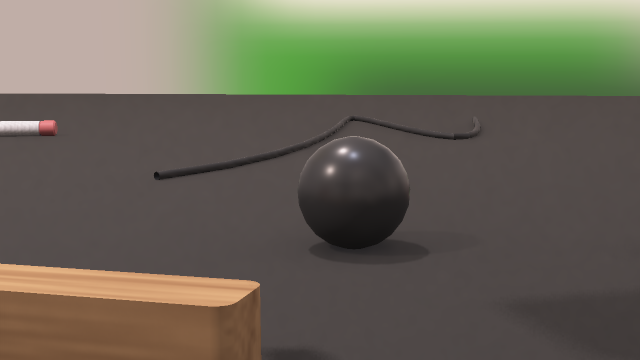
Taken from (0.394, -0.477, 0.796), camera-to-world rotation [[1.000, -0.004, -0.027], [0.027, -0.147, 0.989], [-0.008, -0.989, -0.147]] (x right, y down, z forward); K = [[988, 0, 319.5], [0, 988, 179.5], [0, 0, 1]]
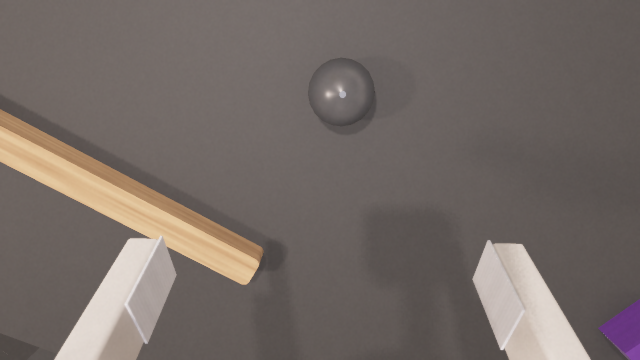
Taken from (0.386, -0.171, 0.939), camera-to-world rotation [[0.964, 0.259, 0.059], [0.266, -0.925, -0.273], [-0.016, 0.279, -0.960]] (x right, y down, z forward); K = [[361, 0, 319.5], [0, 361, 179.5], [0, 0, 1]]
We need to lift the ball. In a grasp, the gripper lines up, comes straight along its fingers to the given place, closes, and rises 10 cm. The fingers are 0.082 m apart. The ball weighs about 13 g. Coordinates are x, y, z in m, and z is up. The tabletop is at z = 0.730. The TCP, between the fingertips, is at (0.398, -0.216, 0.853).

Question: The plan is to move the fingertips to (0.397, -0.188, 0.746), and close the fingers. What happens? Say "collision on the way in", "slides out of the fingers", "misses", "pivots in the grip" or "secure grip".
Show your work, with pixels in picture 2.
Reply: Open fingertips: (260, 111) and (415, 113)
Their height above the table: 0.016 m
Way in: clear.
The fingers overlap it by 0.014 m from their tips.
Width at the pads: 0.032 m
Once gripped, the pads press on it about 15° from head-on.
Weight: about 13 g
Center of mass: (341, 92)
The pads can hold that.
Answer: secure grip
